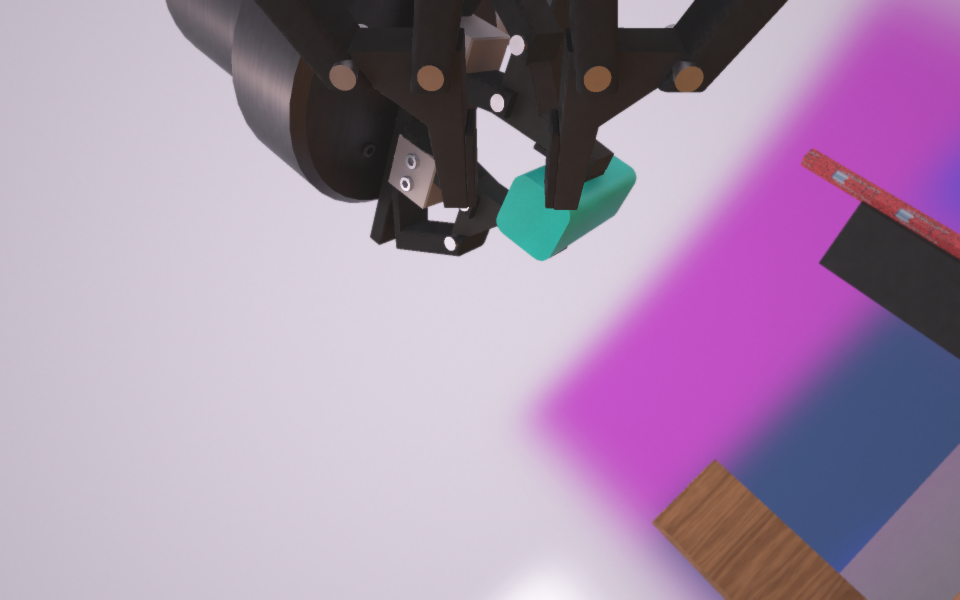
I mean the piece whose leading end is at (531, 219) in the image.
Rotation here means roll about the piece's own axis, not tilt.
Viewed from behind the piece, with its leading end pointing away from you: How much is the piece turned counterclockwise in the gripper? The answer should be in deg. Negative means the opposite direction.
3

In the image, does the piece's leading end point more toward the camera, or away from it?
toward

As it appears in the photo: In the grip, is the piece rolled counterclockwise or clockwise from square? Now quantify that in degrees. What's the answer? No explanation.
3° clockwise

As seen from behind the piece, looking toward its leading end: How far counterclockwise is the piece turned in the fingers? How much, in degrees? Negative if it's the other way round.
3
